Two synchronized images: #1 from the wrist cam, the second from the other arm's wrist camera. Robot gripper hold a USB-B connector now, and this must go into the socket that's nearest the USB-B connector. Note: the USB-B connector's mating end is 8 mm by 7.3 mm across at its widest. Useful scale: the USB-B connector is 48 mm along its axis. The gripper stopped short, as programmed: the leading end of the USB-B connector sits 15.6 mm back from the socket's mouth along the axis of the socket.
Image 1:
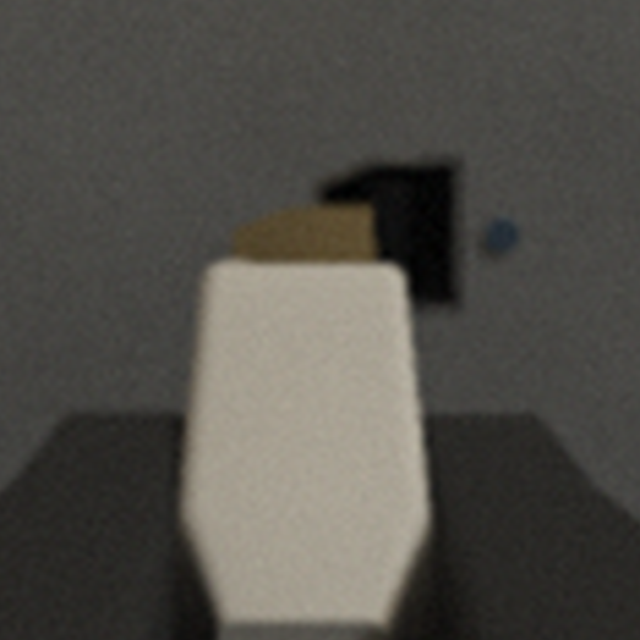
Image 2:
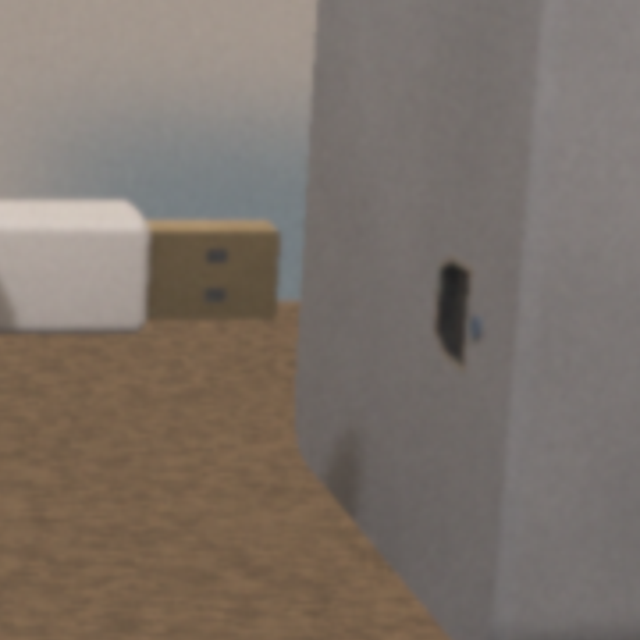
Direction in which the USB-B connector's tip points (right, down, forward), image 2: [0.98, 0.00, 0.21]
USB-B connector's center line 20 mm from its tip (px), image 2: [47, 266]

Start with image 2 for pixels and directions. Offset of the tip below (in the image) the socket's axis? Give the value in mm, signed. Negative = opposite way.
-3.8

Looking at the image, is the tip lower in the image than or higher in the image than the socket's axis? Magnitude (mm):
Higher, 3.8 mm
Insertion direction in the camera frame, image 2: [0.98, 0.00, 0.21]
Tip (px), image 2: [269, 266]
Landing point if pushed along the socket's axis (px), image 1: [302, 190]
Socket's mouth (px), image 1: [388, 234]

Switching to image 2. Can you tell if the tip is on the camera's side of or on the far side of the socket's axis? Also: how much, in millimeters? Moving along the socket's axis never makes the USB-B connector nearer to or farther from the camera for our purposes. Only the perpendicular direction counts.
Far side, 4.3 mm
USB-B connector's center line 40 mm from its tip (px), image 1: [303, 607]
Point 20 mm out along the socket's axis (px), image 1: [400, 355]
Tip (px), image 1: [302, 278]
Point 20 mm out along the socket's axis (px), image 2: [233, 309]
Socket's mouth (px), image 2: [452, 309]
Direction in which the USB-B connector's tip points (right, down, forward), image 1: [0.03, -0.16, 0.99]

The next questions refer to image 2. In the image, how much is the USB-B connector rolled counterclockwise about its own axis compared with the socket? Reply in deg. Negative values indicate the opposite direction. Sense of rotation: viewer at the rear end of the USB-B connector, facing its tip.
-1
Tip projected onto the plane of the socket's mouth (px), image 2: [436, 267]
